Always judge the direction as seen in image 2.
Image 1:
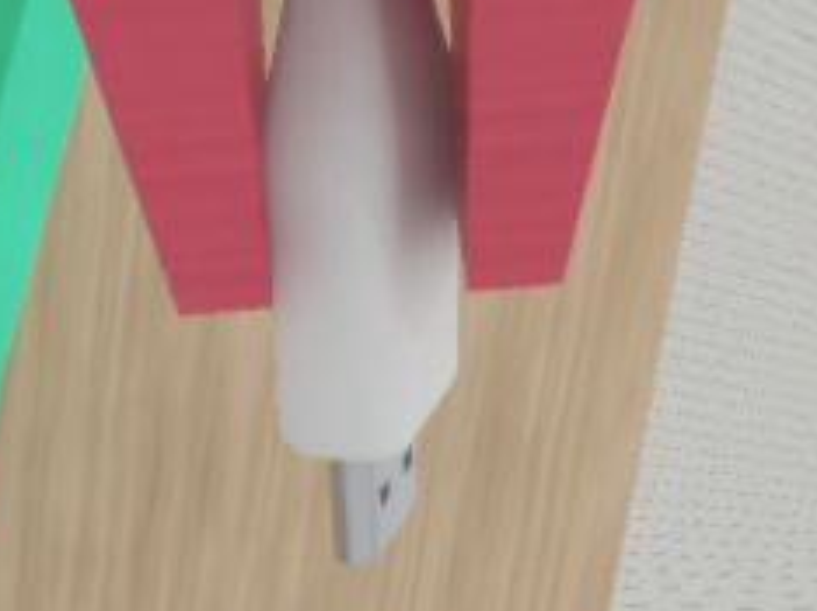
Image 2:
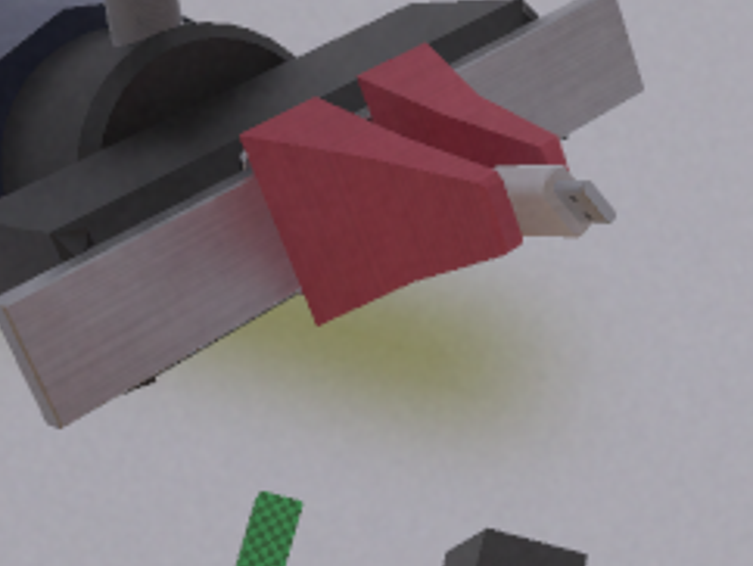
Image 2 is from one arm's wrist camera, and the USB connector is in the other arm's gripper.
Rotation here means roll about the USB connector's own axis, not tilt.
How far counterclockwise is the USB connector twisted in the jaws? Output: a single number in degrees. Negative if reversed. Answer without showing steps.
+21

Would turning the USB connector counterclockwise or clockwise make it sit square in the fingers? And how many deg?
Clockwise, 21°
